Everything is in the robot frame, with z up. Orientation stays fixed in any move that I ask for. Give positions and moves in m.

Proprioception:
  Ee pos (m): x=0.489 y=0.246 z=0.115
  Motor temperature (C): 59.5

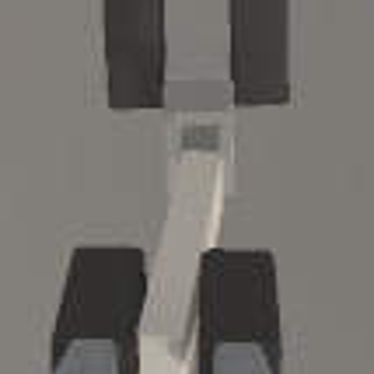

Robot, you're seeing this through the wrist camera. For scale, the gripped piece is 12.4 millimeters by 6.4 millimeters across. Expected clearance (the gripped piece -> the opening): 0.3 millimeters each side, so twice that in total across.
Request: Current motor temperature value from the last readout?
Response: 59.5 C
